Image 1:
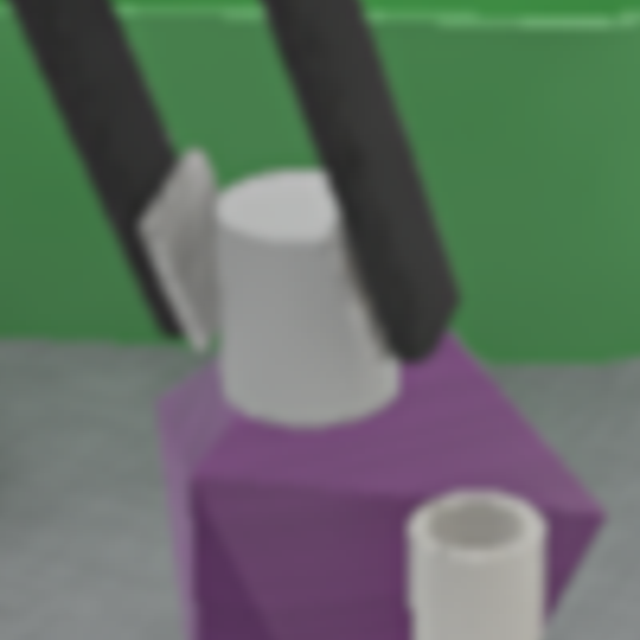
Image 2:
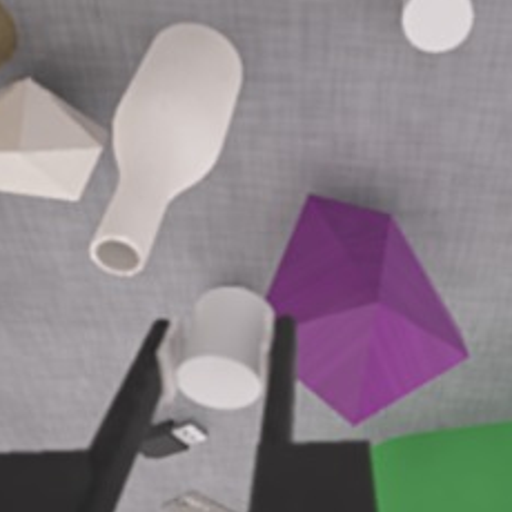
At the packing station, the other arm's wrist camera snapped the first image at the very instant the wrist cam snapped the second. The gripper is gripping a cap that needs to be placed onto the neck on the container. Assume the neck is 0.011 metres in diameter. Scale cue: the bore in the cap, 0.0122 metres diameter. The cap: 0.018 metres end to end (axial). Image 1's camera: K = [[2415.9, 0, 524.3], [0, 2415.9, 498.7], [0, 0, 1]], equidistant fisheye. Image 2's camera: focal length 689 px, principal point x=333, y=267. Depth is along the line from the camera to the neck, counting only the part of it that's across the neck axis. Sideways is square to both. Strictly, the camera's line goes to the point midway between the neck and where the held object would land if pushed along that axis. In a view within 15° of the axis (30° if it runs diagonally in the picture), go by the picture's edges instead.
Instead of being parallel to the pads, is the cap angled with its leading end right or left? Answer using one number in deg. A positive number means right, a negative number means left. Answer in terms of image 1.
-6

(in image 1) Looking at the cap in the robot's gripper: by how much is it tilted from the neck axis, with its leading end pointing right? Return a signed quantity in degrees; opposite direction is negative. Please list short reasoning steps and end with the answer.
Leading end at x=310, y=385
10 mm back along its center line: x=308, y=288
If it were straight, that would be at x=306, y=287
The difference has a component of 1.7 px right
At about 10.94 px/mm, that's 1.7 / 10.94 = 0.2 mm
Its rear end leans asin(0.2 / 10) = 1° that way, so its leading end points left
Answer: -1

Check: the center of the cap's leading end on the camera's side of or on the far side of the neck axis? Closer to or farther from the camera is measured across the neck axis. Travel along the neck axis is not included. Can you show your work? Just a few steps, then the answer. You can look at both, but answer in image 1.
Image 1: leading end at x=310, y=385, neck at x=476, y=524
Image 2: leading end at x=235, y=313, neck at x=117, y=256
Let g be the gap along the axis, d the offset away from image 1's camera, and s the offset to the right in image 1
s ≈ -14.6 mm
In image 1 it looks 13.0 mm out along the axis: 0.87 g + 0.49 d + 0.02 s = 13.0
In image 2 it looks 26.3 mm across the axis (right is positive): 0.82 d - 0.57 s = 26.3
Solving: g = 2.9 mm, d = 21.9 mm
Answer: Far side

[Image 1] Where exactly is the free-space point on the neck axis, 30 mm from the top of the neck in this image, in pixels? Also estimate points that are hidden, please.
x=476, y=198

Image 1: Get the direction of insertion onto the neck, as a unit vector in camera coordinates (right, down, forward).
[-0.01, 0.88, 0.48]

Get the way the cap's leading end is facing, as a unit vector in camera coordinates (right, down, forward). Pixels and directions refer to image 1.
[-0.02, 0.87, 0.49]

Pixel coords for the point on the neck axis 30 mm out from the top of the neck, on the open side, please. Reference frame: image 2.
x=67, y=376

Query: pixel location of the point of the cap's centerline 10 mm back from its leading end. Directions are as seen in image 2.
x=226, y=350

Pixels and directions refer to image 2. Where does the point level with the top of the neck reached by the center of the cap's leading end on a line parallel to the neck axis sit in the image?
x=237, y=303

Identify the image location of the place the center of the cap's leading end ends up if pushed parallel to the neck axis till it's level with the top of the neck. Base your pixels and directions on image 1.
x=311, y=413
